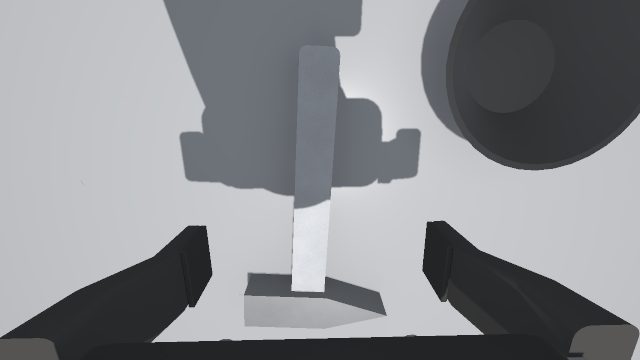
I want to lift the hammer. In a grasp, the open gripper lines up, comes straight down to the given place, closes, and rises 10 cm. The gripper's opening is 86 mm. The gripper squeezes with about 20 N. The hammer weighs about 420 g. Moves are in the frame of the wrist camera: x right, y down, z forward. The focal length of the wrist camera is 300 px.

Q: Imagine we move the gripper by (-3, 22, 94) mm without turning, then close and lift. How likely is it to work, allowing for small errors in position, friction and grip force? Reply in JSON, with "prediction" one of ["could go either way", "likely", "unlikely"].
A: {"prediction": "likely"}
